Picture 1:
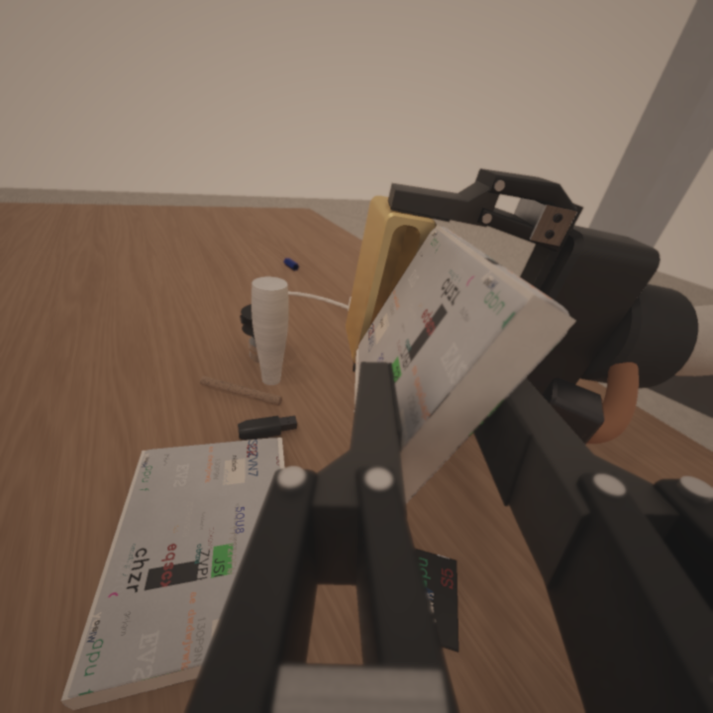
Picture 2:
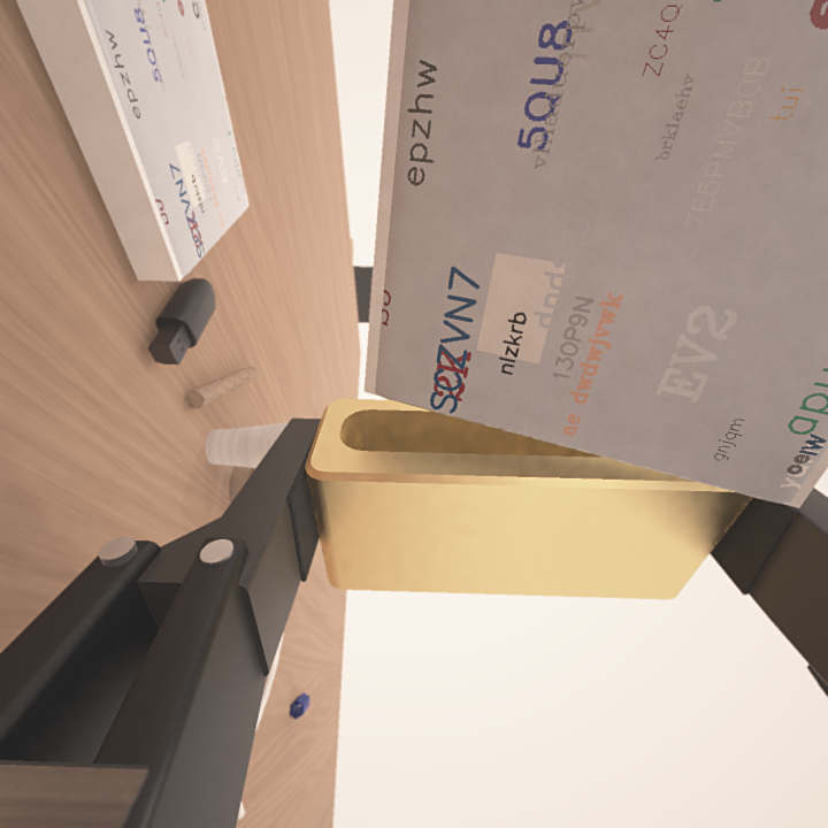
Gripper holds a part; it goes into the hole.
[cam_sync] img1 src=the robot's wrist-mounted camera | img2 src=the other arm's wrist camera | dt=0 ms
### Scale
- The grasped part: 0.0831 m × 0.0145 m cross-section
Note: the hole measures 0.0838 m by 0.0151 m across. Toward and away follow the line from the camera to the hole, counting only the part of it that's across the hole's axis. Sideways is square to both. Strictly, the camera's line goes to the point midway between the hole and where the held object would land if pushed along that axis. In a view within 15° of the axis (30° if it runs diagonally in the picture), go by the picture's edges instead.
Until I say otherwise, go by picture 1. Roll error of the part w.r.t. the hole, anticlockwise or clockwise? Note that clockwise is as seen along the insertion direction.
Clockwise
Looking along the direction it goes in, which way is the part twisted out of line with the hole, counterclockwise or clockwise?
It's twisted 18.9° clockwise out of line.
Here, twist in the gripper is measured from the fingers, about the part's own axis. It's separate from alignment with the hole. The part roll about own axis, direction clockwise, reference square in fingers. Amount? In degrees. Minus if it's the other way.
28.5
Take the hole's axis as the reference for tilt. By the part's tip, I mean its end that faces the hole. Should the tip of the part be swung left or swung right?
It should be swung left.
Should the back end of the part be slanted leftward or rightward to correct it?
It should be slanted rightward.
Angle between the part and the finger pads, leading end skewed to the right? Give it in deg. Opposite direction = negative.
0.0
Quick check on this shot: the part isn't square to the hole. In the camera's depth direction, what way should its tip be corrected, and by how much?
Toward the camera, 11.1°
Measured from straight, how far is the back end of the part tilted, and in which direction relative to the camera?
11.1°, toward the camera
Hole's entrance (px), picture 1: [389, 300]
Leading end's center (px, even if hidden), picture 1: [403, 298]
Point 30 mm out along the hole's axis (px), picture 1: [402, 327]
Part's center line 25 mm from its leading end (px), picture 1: [408, 314]
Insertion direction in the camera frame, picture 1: [-0.14, -0.58, 0.80]
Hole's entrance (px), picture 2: [523, 432]
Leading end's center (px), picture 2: [556, 429]
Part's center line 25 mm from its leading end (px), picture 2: [595, 309]
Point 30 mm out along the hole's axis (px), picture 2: [552, 306]
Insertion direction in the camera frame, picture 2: [-0.01, 0.80, 0.60]
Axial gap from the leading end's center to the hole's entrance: 0.56 cm
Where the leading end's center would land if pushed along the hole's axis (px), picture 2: [551, 450]
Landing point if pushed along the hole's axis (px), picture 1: [400, 293]
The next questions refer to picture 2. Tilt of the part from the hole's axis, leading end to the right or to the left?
Left
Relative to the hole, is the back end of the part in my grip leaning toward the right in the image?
Yes
